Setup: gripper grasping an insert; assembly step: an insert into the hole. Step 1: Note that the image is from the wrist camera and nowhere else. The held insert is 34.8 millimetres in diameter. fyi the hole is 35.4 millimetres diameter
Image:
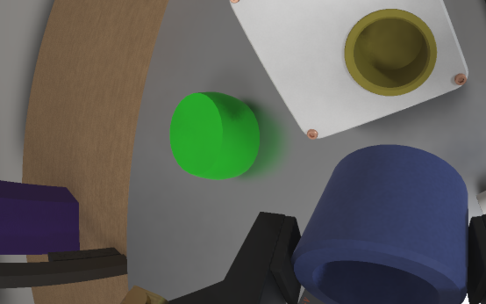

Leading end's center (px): (397, 198)
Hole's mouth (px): (390, 55)
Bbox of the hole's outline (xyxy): [353, 18, 428, 88]
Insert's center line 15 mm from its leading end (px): (386, 246)
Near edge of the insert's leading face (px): (394, 144)
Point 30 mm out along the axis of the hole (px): (392, 83)
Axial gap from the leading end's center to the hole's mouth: 85 mm
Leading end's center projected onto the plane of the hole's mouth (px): (390, 65)
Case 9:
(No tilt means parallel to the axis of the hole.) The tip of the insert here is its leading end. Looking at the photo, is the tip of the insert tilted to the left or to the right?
To the right.
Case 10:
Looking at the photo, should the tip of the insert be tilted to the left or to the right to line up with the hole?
To the left.
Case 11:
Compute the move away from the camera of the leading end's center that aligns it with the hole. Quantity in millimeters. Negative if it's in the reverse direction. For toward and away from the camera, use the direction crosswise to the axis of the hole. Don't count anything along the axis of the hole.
-5
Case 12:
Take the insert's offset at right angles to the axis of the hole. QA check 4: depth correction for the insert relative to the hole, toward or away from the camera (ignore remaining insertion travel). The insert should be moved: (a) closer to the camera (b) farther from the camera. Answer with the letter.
a
